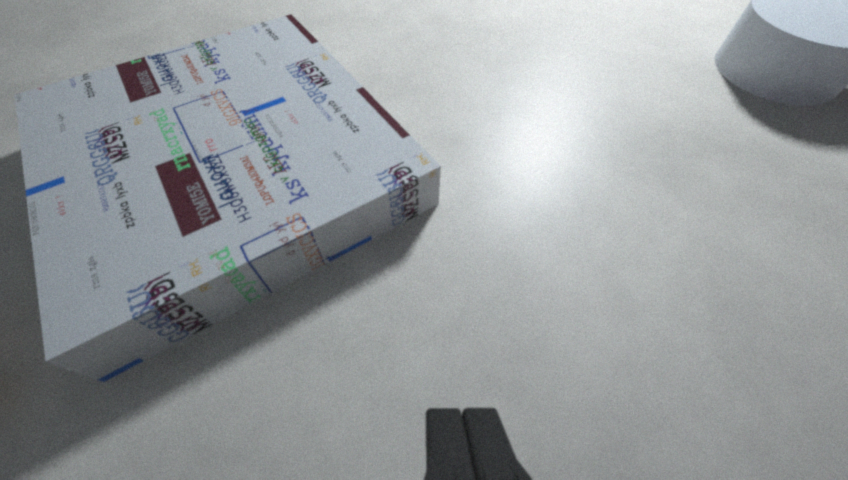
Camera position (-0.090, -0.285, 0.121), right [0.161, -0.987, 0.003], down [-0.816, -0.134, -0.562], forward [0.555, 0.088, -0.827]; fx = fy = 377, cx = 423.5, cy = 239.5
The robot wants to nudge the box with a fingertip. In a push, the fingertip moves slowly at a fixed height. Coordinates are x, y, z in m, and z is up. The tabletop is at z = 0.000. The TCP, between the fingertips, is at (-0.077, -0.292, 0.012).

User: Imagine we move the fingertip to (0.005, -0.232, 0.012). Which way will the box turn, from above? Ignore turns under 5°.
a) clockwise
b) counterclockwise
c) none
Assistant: b
